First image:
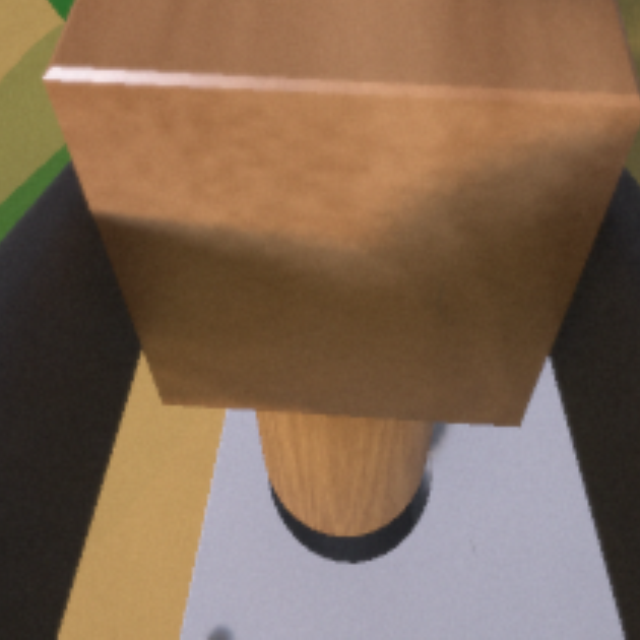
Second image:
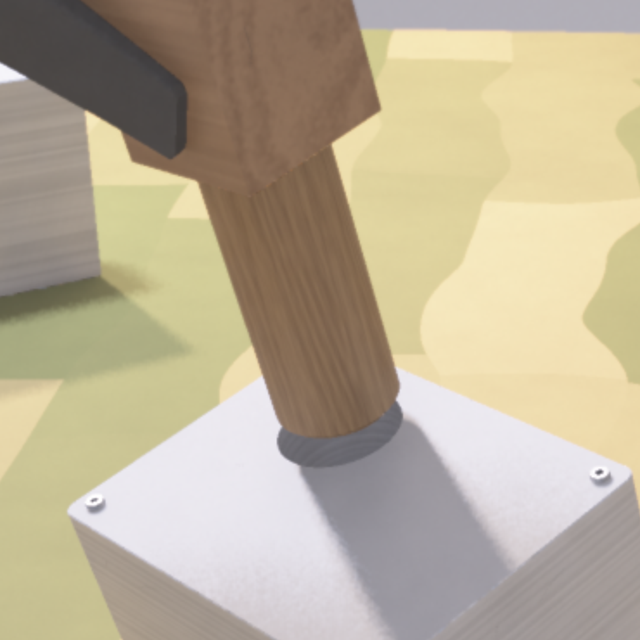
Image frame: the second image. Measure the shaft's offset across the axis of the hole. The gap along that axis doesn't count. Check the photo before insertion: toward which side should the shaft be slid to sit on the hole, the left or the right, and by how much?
The left, 1.5 mm
